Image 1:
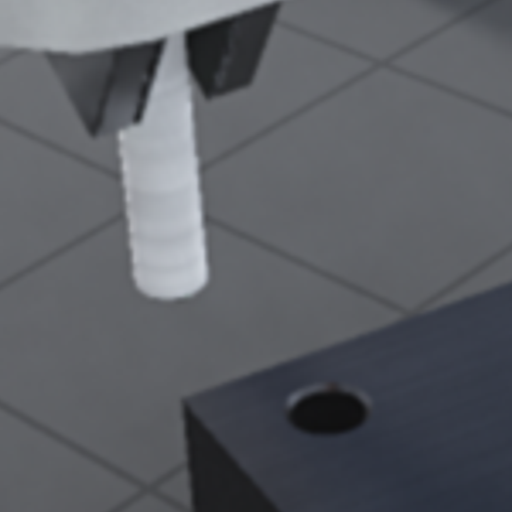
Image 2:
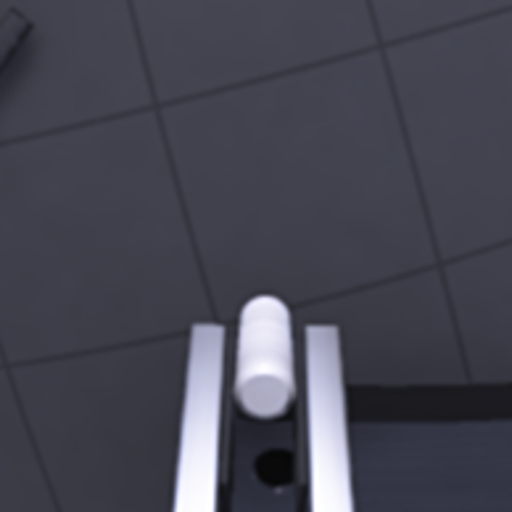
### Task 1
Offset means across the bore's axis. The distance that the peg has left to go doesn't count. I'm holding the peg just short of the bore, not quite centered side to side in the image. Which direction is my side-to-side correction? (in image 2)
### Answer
Rightward.

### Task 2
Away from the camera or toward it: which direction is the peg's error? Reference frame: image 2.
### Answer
Toward the camera.
